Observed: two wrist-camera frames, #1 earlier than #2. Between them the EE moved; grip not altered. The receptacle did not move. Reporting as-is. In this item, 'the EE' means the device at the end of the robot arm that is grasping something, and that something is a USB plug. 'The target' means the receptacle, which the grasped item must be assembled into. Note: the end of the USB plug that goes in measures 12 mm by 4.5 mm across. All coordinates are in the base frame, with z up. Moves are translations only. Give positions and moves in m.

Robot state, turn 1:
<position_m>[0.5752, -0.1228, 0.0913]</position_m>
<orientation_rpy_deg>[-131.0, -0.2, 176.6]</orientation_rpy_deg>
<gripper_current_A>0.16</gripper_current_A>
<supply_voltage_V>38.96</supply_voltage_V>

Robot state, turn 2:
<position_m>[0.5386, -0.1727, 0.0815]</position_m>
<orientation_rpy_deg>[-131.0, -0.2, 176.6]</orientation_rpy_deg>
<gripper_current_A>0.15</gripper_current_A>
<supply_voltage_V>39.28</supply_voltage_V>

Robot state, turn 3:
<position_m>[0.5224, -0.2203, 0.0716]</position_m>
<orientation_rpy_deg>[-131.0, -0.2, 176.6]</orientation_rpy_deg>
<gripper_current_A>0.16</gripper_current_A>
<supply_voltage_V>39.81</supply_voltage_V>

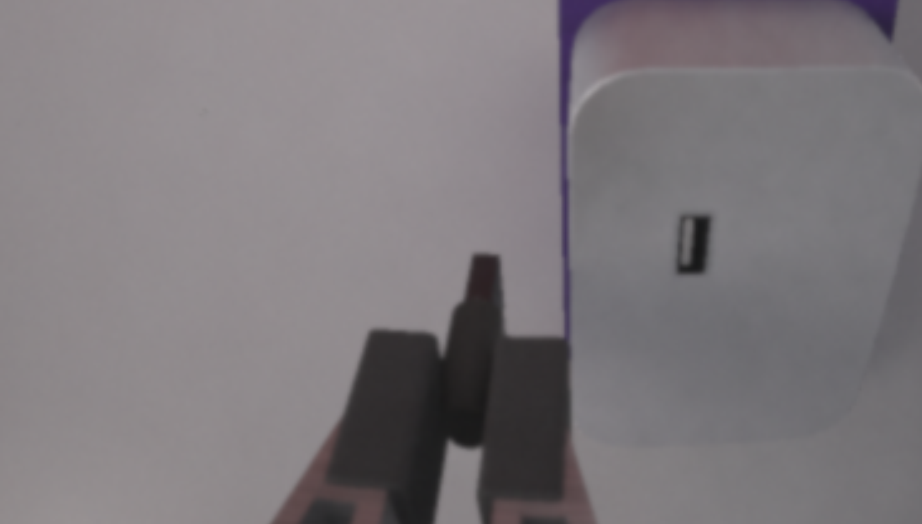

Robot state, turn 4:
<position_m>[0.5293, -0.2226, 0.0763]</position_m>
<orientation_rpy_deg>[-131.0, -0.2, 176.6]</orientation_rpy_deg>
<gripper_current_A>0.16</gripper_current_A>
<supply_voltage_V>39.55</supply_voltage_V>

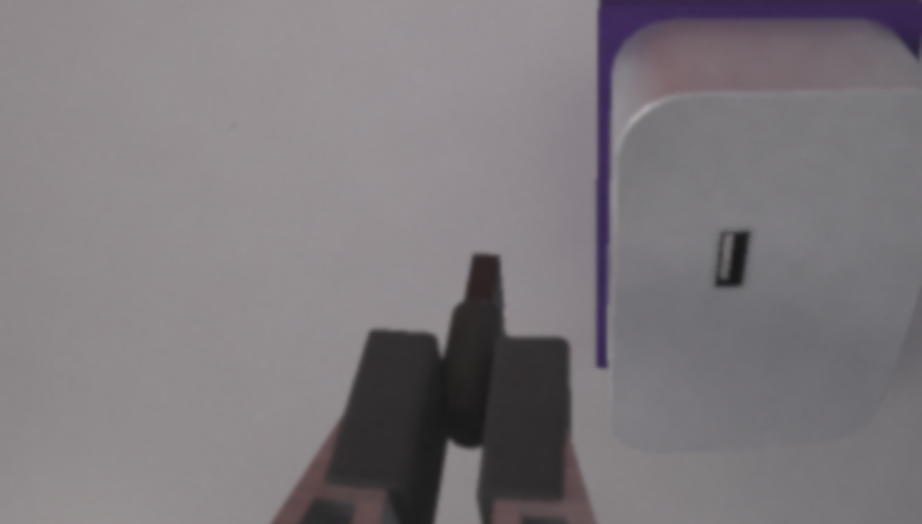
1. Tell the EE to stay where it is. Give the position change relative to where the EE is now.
[0.0000, 0.0000, 0.0000]
